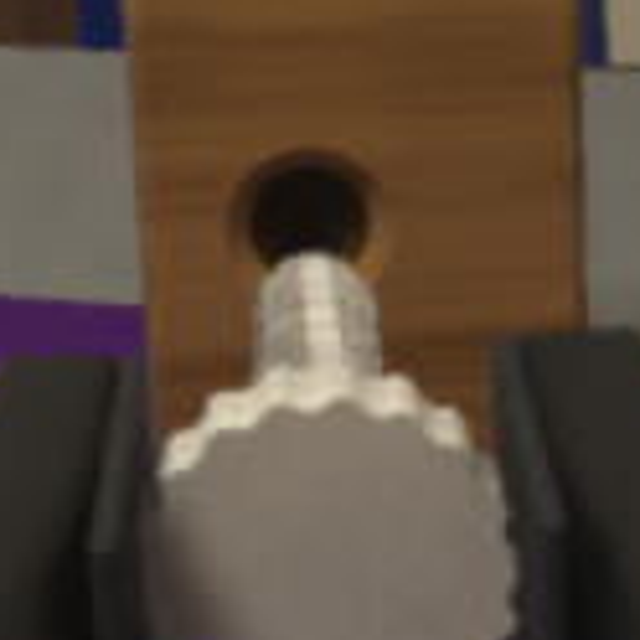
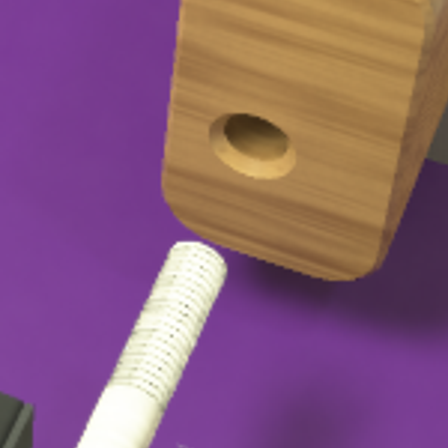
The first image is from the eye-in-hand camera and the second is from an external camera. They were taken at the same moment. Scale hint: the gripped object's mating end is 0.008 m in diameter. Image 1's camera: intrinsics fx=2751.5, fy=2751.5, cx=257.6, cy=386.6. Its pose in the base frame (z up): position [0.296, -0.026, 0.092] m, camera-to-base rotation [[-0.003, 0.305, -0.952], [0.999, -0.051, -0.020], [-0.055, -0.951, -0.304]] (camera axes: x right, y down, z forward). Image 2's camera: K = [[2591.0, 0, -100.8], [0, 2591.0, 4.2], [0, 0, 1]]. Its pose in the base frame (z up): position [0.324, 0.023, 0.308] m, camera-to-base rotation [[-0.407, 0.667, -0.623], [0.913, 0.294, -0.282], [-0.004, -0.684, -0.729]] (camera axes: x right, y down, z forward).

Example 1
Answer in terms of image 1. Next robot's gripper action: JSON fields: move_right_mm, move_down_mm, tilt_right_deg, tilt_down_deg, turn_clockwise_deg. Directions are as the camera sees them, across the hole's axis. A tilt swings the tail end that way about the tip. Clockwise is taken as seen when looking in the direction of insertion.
{"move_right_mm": 0.0, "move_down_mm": 0.0, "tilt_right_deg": 0, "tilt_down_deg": 0, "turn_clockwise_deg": 0}
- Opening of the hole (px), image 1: (309, 230)
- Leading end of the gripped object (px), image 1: (314, 310)
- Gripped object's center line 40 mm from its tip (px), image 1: (324, 530)
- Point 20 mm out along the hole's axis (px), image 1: (314, 306)
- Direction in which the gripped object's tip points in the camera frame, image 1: [0.01, -0.31, 0.95]
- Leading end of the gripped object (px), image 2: (198, 261)
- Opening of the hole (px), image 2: (252, 145)
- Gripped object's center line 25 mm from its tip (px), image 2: (130, 410)
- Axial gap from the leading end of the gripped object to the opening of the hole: 21.2 mm
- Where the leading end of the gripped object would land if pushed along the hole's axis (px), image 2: (252, 145)
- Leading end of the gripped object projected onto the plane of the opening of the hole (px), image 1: (309, 229)
